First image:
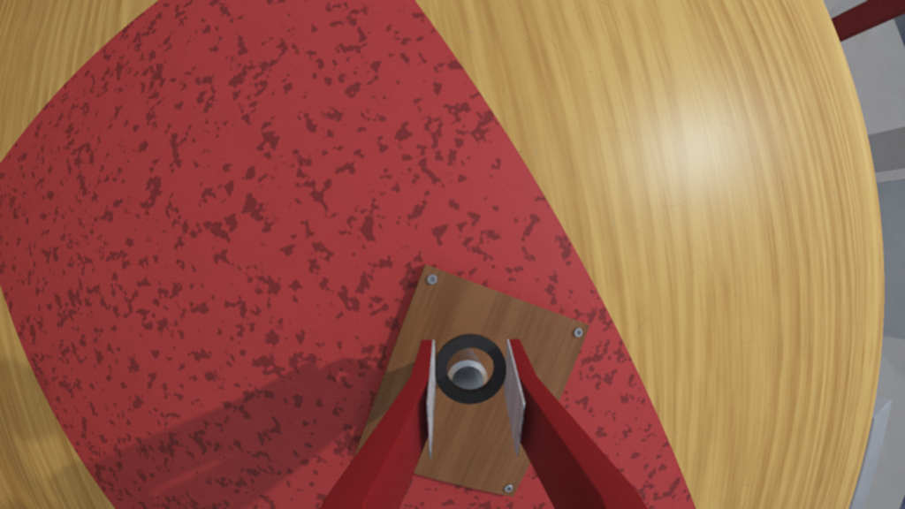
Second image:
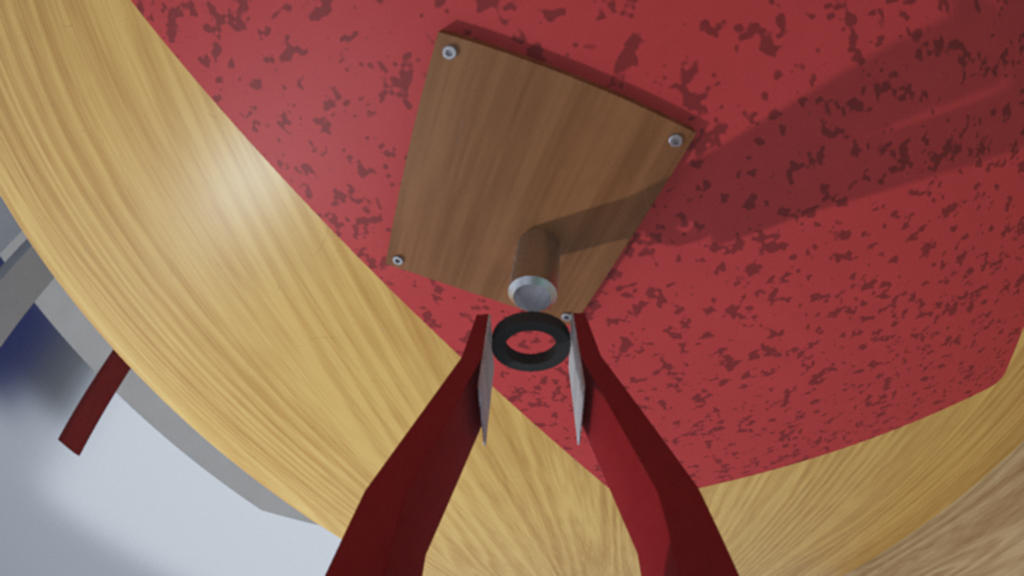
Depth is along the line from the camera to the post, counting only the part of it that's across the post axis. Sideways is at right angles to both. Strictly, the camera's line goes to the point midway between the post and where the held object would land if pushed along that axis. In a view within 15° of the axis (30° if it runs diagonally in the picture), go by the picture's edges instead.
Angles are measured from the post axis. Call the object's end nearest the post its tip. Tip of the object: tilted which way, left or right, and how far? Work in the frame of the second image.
6° to the left
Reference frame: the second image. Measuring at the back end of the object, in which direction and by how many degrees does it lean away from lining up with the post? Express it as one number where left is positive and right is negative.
-6°
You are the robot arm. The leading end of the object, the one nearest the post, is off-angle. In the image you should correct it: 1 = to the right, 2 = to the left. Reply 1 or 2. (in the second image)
1
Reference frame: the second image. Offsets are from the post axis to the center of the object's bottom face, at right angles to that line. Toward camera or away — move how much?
9 mm toward the camera.
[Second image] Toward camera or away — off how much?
9 mm away from the camera.
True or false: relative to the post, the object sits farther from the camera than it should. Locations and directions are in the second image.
True
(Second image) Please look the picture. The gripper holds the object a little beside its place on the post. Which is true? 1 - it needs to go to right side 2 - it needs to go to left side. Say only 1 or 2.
2
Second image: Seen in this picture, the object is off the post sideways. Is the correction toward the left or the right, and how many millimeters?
Toward the left, 1 mm
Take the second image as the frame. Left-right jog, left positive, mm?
1 mm
